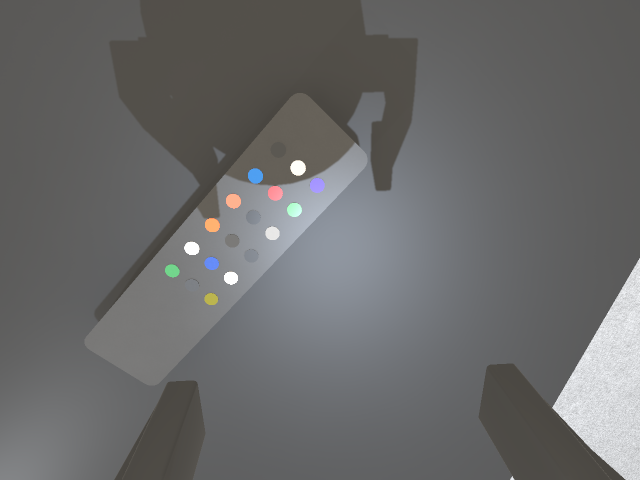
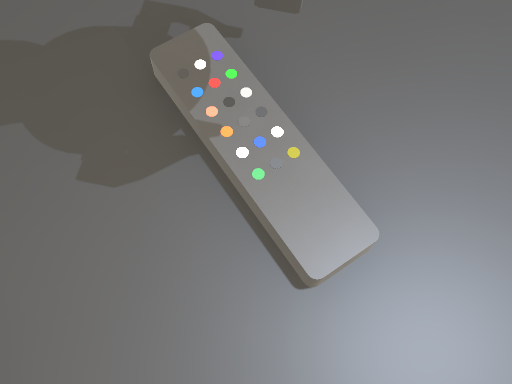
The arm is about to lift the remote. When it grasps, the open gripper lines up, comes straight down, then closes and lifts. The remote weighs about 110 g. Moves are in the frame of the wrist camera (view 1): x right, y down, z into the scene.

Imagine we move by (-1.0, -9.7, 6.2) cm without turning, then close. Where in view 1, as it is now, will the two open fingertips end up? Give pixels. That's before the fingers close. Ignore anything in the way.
(224, 118) and (398, 115)

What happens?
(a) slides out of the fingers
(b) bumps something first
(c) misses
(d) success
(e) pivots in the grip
c

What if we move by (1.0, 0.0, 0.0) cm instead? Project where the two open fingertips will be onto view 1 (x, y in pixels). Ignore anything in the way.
(239, 407) and (517, 392)

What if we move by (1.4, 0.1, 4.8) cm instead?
(276, 355) and (465, 346)
